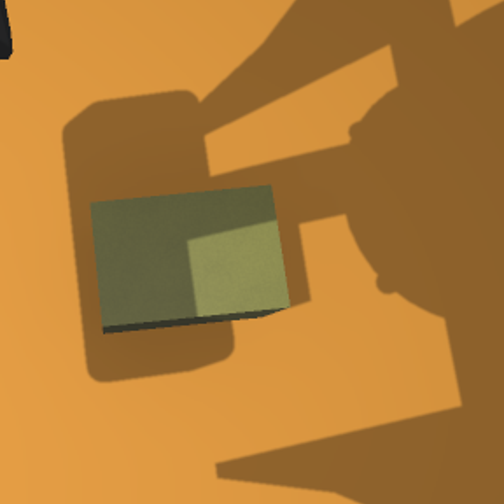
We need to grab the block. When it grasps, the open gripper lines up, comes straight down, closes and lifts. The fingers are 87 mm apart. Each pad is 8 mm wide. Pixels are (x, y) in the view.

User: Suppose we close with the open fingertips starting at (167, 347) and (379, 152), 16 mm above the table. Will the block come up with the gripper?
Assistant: No
